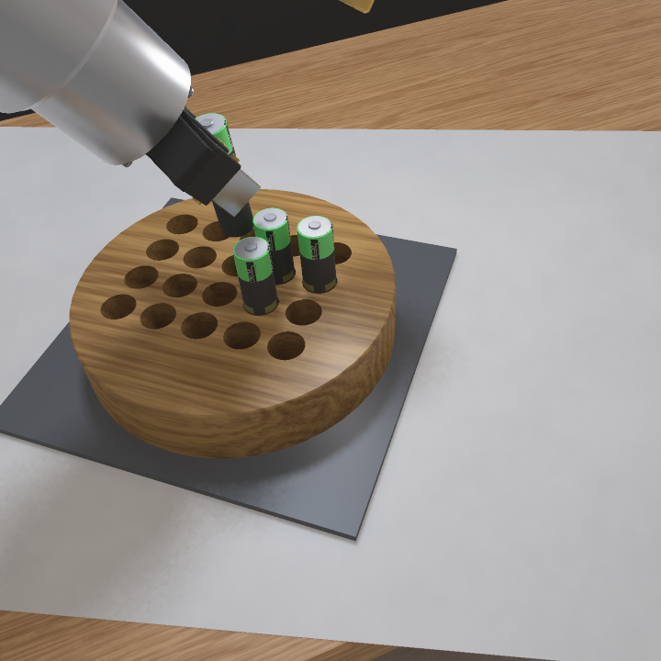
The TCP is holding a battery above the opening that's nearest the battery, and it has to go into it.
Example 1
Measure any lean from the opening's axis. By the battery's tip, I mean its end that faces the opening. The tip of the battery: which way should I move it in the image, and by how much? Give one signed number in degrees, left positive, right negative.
5°
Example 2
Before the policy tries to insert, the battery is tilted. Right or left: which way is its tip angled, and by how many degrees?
Right, 5 degrees
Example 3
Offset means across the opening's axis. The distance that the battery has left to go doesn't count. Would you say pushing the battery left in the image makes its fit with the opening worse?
No
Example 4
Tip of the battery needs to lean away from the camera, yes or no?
No
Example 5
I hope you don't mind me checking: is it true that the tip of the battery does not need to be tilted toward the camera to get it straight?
No
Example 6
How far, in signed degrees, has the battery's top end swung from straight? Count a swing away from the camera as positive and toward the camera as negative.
-4°
